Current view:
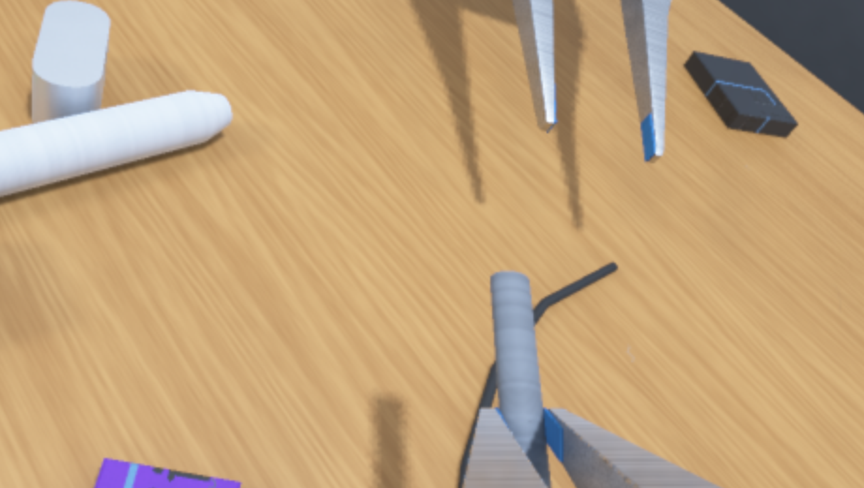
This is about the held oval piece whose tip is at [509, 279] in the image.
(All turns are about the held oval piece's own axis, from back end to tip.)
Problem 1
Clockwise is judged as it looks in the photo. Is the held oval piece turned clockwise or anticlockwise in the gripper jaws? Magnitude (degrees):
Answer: 17 deg clockwise
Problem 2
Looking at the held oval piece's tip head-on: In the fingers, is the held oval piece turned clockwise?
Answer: no
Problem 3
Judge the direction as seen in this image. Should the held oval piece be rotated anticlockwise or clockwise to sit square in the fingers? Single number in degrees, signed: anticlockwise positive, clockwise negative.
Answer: 17
